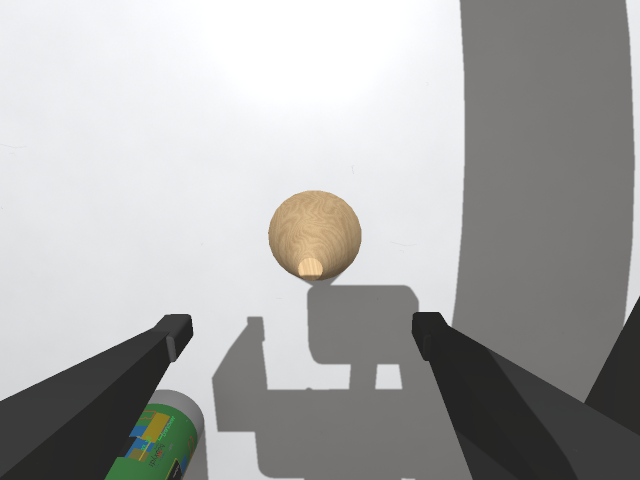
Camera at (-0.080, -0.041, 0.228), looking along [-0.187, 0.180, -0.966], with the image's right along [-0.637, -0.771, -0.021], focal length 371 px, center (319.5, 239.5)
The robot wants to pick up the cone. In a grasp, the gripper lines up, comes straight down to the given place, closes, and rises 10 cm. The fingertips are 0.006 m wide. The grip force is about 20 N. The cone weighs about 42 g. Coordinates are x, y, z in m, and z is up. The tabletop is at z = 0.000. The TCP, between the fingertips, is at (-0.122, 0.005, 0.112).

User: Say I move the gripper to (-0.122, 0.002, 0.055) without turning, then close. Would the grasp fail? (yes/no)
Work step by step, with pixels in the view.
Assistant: Open fingertips: (236, 266) and (390, 265)
Their height above the table: 0.055 m
Way in: clear.
The fingers overlap it by 0.007 m from their tips.
Width at the pads: 0.016 m
Once gripped, the pads press on it about 20° from head-on.
Weight: about 42 g
Center of mass: (313, 245), 0.001 m horizontally from the middle of where it's gripped
The pads can hold that.
Answer: no
